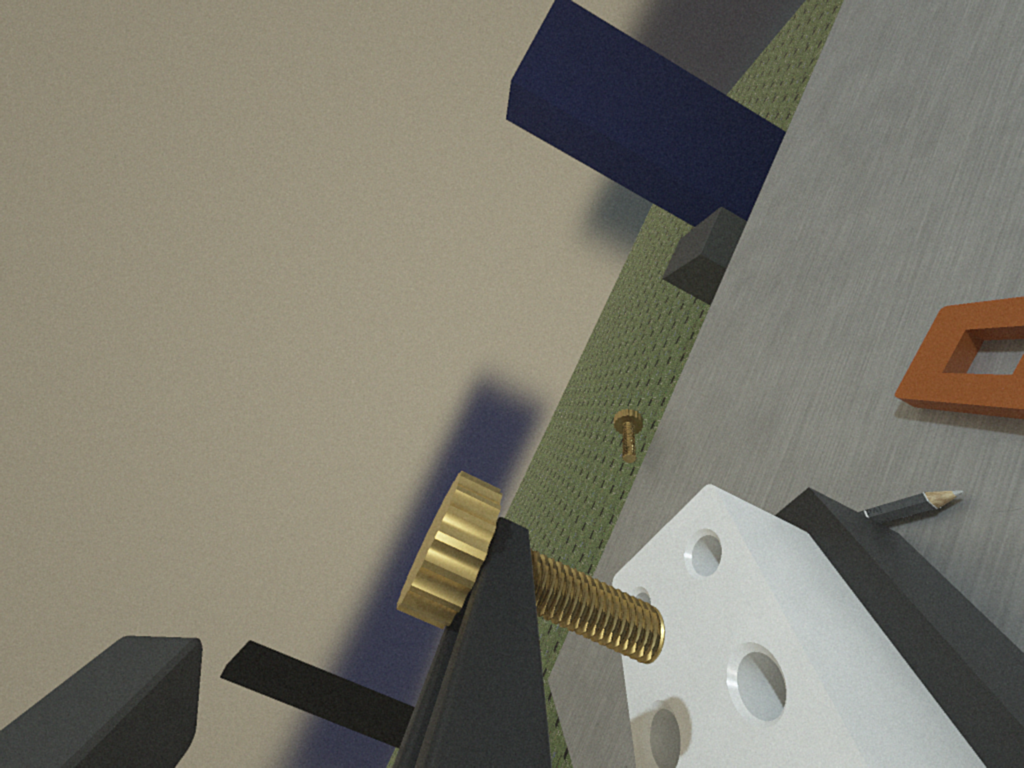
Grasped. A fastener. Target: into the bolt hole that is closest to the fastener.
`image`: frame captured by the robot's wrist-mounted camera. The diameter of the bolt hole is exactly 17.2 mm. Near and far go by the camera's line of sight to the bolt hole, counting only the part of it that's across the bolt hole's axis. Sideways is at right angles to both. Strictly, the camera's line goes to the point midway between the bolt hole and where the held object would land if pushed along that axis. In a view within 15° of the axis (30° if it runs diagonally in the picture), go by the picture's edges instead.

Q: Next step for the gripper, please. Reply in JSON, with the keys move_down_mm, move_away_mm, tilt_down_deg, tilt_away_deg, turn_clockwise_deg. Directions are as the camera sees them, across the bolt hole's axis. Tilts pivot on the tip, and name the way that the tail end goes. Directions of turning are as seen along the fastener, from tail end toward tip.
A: {"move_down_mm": 0.1, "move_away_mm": 0.0, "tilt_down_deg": 0, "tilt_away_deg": 0, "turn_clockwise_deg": 0}
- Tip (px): (649, 634)
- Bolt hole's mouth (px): (754, 682)
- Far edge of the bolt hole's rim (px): (731, 671)
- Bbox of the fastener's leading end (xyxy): [634, 607, 665, 663]
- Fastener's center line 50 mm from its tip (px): (500, 565)
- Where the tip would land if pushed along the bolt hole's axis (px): (754, 682)
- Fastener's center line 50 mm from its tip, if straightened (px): (500, 566)
